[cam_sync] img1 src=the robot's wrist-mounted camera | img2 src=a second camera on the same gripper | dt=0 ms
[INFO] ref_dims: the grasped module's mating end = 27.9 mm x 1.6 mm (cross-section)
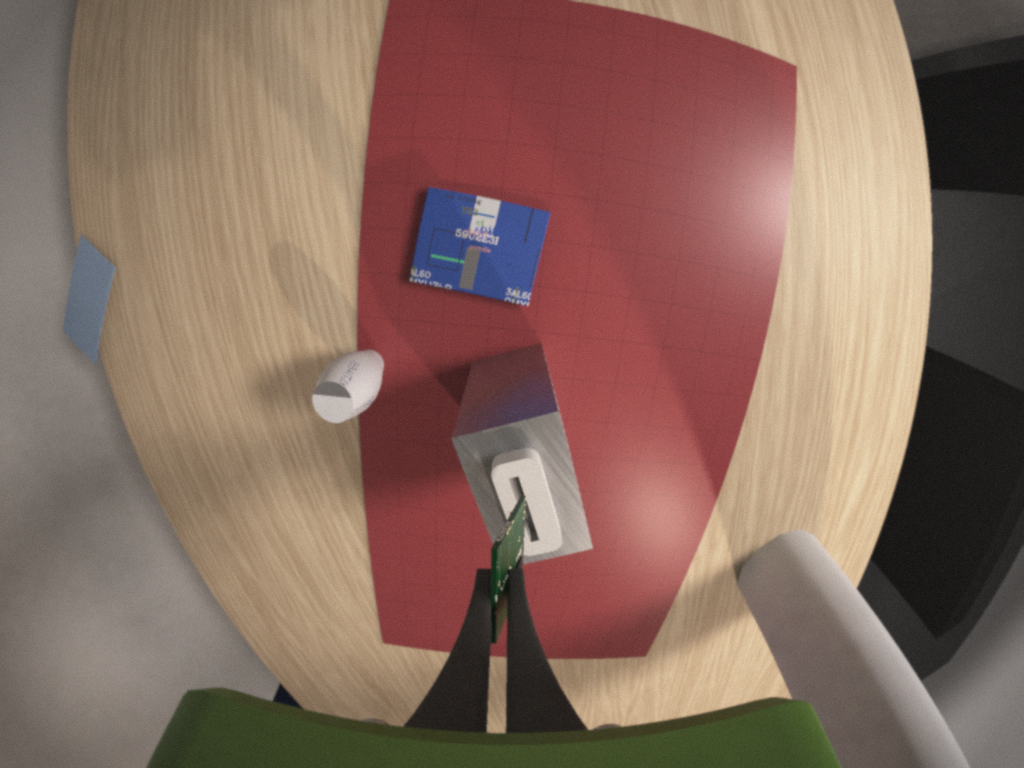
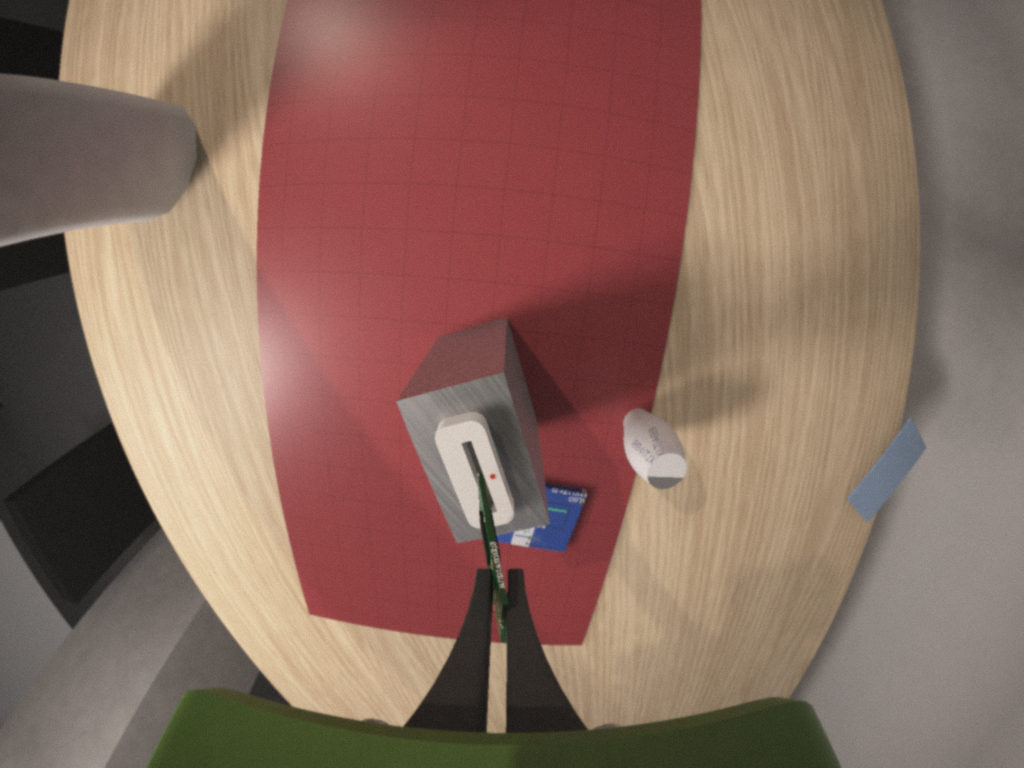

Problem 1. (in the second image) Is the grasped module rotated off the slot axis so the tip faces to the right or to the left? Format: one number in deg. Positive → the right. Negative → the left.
-13

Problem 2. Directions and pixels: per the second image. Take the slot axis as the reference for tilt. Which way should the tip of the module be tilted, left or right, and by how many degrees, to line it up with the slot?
Right, 13 degrees

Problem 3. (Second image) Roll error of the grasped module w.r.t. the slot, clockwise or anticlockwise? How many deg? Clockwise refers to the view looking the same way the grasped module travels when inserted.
16° clockwise

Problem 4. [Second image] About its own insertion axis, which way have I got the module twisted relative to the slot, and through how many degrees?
Clockwise, through 16 degrees.

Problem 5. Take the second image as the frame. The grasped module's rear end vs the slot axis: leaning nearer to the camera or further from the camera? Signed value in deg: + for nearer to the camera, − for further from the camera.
-16

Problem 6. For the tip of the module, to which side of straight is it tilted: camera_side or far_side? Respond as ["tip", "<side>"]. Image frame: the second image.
["tip", "camera_side"]

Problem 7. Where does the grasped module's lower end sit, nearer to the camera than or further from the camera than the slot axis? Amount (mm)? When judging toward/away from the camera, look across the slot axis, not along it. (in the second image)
0 mm
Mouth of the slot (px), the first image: (524, 511)
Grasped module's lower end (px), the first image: (522, 535)
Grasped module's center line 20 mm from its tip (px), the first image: (510, 561)
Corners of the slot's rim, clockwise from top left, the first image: (508, 478), (518, 476), (539, 540), (530, 542)
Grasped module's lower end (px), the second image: (481, 501)
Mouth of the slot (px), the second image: (480, 479)
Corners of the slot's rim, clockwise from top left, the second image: (461, 443), (471, 440), (497, 511), (488, 513)
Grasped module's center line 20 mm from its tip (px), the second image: (491, 555)
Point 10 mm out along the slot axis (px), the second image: (478, 495)
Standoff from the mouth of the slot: 13 mm
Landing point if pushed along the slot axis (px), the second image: (483, 479)
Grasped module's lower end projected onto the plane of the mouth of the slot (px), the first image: (521, 511)

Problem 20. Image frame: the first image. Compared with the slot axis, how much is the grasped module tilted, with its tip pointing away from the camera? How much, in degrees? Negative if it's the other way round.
18

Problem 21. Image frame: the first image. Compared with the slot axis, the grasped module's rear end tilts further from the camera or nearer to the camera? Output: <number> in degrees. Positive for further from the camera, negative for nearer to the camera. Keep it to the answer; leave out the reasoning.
-18
